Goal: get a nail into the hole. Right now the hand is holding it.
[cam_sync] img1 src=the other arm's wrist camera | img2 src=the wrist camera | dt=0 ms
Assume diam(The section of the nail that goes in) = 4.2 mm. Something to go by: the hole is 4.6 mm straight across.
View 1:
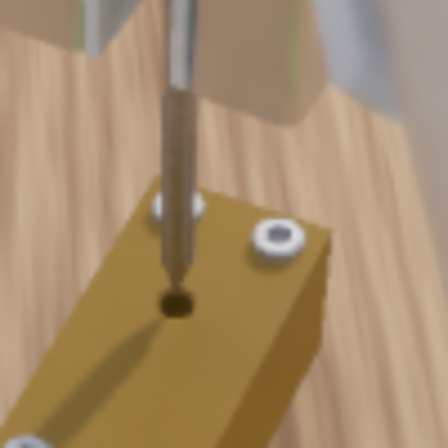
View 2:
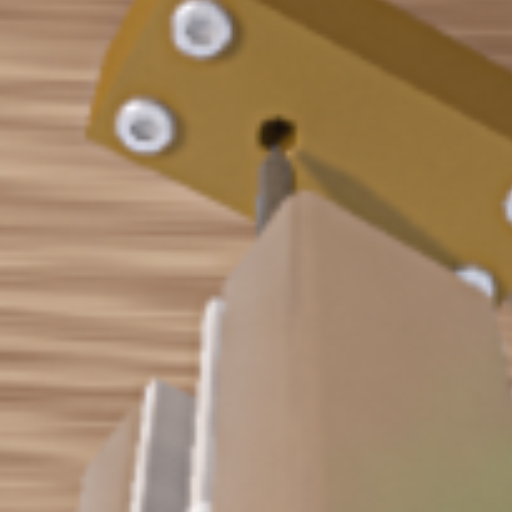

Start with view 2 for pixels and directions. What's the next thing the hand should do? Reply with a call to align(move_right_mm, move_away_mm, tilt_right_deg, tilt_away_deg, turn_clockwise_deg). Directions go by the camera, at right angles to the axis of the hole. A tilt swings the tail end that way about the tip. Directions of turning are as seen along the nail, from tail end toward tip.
align(0.1, 0.0, 0, 0, 0)
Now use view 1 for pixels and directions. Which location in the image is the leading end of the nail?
(176, 290)
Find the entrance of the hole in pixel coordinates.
(176, 303)
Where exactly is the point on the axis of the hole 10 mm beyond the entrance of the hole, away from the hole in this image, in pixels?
(177, 249)
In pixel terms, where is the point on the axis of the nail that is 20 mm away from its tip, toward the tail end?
(178, 178)
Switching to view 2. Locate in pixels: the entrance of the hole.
(278, 137)
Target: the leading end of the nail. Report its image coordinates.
(277, 146)
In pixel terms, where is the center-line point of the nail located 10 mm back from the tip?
(276, 189)
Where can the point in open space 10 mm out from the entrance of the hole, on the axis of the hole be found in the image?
(277, 178)
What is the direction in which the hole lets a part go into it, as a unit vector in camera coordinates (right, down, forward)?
[0.00, -0.60, 0.80]
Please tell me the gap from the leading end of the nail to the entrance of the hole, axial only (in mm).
2
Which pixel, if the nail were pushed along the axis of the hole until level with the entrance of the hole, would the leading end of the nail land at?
(277, 137)
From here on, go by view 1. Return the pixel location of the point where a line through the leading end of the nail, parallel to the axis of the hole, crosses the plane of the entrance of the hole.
(176, 302)
